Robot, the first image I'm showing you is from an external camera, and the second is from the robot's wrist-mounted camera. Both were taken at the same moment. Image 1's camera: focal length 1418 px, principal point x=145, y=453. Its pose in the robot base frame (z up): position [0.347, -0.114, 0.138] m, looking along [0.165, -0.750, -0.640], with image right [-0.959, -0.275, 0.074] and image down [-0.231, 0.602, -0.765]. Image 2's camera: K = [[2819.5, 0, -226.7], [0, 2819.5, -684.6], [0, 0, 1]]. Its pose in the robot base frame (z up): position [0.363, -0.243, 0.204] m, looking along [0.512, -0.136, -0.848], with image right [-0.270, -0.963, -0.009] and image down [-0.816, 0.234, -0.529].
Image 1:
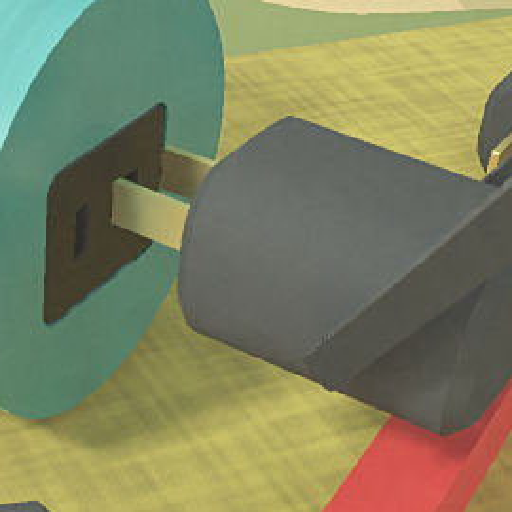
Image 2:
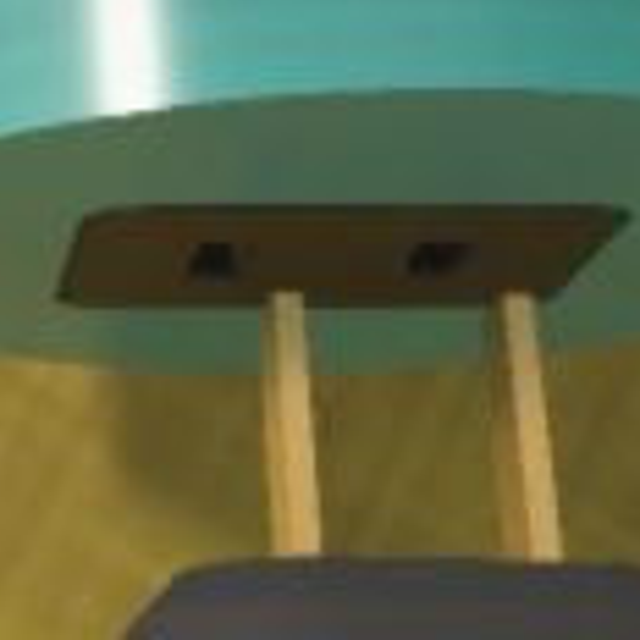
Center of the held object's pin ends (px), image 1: x=138, y=182
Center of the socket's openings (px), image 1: x=106, y=214
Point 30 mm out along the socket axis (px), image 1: x=294, y=286
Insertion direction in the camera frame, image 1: [-0.85, -0.39, 0.36]
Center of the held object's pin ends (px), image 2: x=391, y=300
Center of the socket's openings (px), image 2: x=329, y=260
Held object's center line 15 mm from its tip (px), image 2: x=418, y=589
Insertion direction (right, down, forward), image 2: [0.00, -0.85, 0.53]
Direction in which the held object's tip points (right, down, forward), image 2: [0.02, -0.85, 0.53]
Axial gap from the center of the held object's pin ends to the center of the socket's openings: 3.5 mm
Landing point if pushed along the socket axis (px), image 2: x=384, y=237
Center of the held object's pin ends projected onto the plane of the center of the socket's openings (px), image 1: x=117, y=174
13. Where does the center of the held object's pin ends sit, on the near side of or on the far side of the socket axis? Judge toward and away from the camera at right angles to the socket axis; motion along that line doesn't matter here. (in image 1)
Near side
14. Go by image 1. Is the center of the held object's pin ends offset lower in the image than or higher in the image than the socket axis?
Higher
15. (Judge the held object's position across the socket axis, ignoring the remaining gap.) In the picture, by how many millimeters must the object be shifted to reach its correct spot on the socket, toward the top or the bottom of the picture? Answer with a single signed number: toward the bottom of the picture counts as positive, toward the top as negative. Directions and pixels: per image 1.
+5.7 mm
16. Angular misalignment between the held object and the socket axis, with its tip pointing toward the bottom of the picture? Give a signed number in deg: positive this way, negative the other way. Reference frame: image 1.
-1
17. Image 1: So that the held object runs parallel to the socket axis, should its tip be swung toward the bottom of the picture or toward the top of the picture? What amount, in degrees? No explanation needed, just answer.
Down, 1 degree
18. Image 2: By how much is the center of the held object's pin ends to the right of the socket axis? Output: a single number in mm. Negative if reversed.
+3.3
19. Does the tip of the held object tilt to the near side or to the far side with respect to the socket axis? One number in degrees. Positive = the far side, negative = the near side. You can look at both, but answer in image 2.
0
